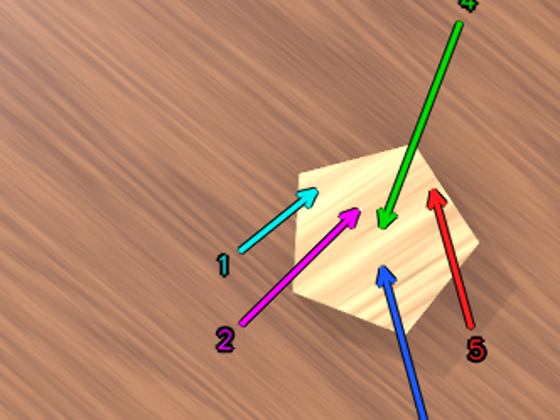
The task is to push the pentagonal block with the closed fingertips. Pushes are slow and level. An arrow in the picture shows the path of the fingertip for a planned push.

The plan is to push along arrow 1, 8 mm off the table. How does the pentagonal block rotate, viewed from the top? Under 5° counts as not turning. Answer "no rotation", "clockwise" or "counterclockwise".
clockwise

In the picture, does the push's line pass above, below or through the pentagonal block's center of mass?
Above it

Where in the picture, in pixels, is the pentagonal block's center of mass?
(376, 238)
